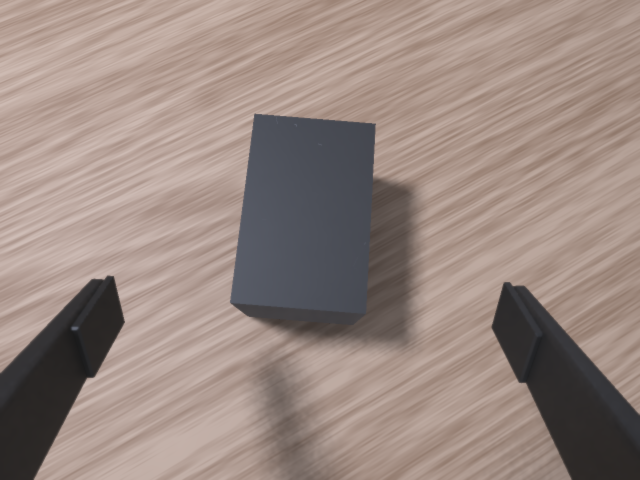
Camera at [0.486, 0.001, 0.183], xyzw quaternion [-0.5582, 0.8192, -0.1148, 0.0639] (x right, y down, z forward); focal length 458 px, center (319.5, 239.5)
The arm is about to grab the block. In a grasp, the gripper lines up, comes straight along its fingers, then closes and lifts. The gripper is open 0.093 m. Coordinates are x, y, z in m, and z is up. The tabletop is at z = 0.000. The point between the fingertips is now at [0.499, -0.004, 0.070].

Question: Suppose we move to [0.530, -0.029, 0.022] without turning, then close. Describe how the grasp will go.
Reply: It's held firmly, and lifts cleanly.

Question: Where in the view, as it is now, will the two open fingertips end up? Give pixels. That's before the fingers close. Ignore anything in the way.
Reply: [215, 213] and [465, 218]
